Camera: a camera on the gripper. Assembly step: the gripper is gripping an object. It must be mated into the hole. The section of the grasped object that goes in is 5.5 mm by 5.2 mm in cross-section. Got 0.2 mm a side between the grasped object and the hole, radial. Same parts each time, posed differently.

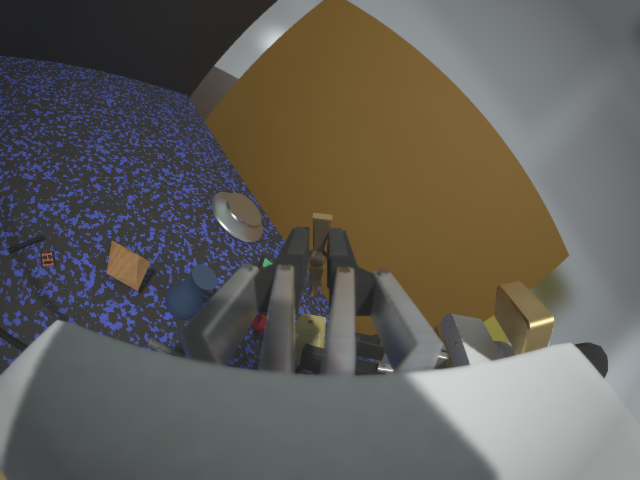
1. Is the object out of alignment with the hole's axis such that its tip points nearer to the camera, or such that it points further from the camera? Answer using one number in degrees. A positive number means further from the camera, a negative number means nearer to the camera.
+21
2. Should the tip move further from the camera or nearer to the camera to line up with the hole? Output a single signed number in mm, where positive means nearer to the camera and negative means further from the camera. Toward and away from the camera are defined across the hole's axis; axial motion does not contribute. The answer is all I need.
+1.2
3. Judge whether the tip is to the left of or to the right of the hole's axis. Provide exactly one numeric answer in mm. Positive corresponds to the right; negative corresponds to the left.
+0.8
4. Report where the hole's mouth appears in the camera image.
[310, 321]

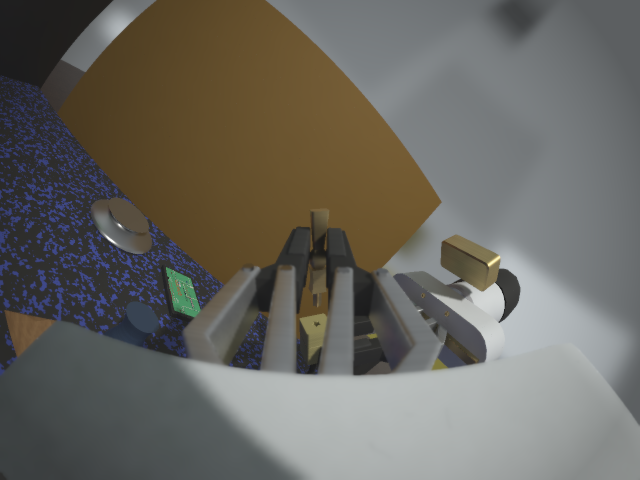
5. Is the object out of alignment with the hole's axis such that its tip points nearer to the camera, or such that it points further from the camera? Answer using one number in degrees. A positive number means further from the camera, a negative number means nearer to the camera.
0
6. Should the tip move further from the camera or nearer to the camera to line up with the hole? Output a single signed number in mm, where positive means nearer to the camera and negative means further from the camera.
+0.1
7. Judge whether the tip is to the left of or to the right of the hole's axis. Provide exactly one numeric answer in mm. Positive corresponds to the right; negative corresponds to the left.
-0.1
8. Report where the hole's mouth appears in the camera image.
[316, 323]

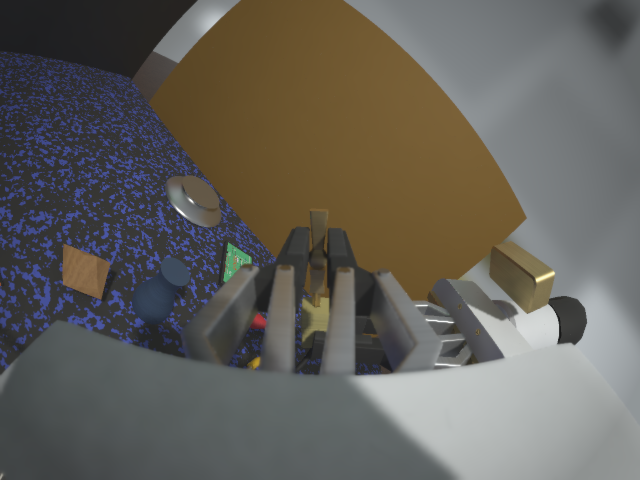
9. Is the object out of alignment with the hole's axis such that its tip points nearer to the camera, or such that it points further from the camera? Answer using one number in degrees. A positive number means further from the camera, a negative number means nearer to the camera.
0
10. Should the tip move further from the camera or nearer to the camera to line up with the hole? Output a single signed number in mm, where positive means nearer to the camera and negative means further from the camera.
0.0
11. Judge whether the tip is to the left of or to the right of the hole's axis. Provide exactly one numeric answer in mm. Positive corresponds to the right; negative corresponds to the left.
0.0
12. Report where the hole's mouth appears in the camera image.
[316, 305]

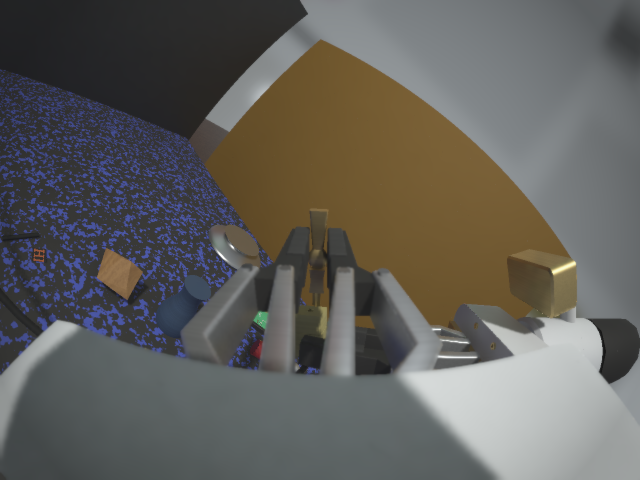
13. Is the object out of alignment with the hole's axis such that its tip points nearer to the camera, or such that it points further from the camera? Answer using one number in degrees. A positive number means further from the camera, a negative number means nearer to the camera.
+17
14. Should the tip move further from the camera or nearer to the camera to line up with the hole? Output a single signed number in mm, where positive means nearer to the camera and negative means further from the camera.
+1.6
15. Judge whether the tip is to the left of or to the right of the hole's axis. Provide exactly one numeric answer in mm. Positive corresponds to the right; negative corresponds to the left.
+4.4
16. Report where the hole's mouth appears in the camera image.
[309, 310]

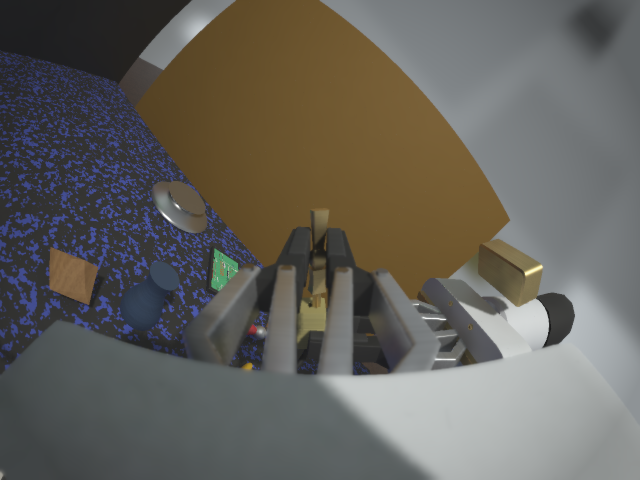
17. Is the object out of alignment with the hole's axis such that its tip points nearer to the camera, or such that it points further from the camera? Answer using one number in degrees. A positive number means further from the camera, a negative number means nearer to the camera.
0
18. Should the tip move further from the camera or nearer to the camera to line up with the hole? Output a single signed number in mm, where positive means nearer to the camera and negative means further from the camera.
-1.3
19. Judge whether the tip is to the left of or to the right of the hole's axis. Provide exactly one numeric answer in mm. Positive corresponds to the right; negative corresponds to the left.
+3.6
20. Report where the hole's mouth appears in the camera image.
[310, 305]

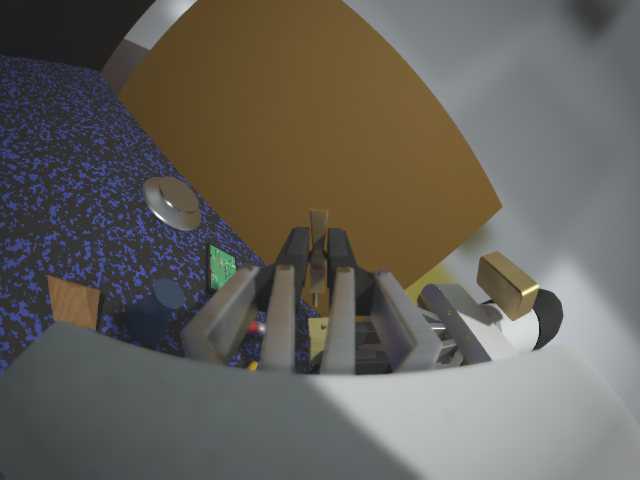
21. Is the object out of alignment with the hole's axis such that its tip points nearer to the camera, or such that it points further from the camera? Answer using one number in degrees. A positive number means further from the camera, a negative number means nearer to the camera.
-4
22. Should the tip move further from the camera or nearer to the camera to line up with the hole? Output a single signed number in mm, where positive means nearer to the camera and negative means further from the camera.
+3.0
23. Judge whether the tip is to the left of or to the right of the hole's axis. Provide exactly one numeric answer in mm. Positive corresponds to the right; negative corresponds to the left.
-5.0
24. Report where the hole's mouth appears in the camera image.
[322, 326]

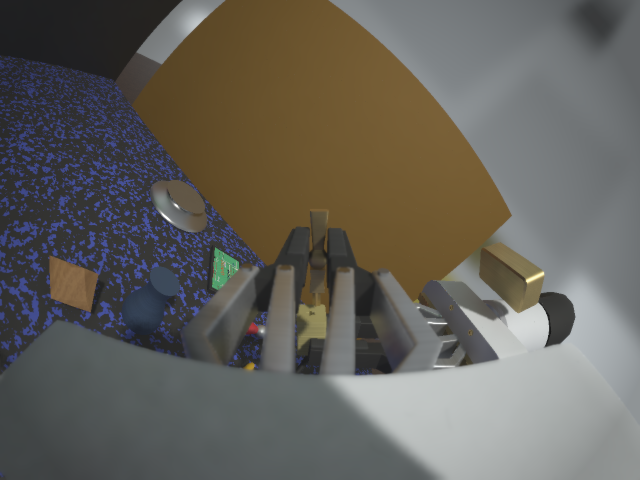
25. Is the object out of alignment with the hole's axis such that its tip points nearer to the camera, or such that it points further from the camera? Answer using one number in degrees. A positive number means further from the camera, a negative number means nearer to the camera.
+1
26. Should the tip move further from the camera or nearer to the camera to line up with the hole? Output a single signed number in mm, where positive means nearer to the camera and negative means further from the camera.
+3.3
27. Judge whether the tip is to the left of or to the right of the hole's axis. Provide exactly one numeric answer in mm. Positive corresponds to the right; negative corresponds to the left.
+3.4
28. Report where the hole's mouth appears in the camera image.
[311, 312]

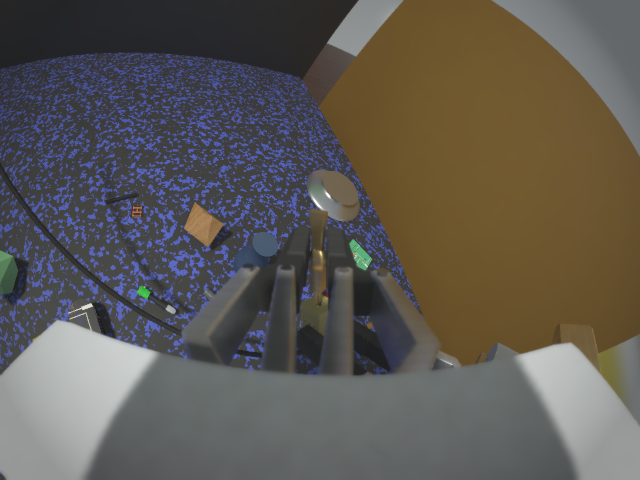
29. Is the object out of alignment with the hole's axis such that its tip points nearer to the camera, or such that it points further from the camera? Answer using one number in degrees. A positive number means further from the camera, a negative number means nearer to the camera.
+5
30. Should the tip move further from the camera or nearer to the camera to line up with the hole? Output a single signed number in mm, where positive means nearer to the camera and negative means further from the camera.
-4.1
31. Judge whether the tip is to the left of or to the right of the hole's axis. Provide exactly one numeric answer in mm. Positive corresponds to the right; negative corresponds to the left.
-1.2
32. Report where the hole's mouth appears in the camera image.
[319, 303]
